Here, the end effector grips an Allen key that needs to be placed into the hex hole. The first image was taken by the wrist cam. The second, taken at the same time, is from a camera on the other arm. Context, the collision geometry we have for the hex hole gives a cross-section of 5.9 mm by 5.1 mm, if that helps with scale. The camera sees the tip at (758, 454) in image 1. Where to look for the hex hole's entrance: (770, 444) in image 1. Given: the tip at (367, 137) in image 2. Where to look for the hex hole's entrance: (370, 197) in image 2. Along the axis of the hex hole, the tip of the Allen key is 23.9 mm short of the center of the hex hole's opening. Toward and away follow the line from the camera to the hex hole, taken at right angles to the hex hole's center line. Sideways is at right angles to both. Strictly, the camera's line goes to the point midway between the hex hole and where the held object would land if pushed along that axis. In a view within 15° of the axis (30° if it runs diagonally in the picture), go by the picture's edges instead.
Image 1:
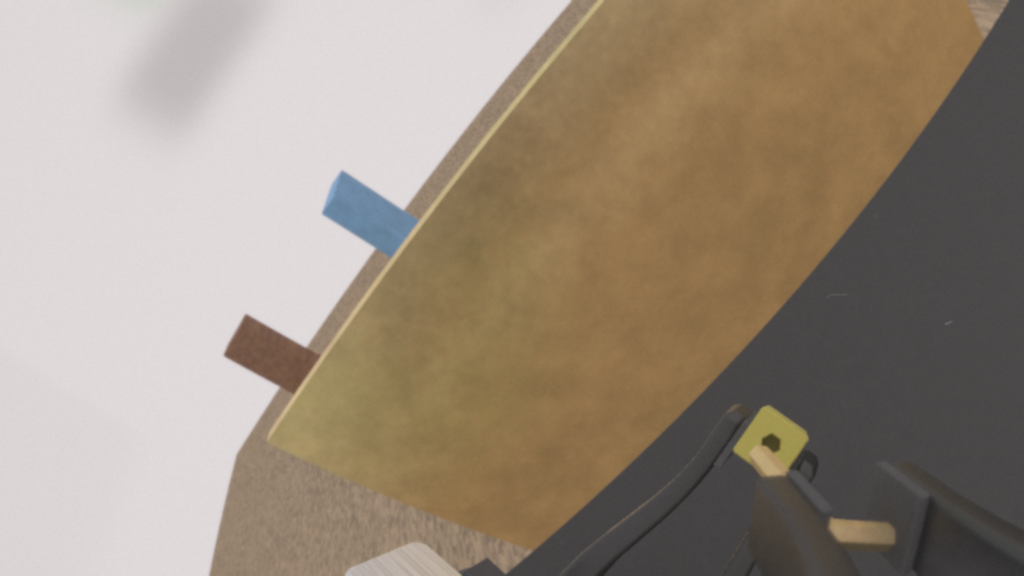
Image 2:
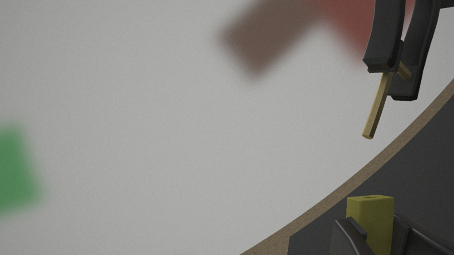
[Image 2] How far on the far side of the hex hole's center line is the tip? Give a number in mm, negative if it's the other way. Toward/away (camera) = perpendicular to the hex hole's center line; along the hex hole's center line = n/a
-2
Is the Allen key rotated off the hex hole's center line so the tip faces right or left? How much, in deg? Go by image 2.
Left, 24°
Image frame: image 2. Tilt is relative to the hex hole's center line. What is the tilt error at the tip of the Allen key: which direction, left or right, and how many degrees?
Left, 24°
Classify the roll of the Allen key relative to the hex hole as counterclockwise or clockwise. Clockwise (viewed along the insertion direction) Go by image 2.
Counterclockwise
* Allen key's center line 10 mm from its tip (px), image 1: (772, 470)
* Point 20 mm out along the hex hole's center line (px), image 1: (767, 452)
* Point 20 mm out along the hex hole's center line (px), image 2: (369, 147)
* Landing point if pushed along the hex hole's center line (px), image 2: (368, 197)
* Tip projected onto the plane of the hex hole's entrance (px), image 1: (764, 445)
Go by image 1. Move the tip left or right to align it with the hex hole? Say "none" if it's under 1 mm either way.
Right
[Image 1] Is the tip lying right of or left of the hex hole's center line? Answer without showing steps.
Left
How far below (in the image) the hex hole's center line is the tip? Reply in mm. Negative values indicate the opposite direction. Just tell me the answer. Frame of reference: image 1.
0
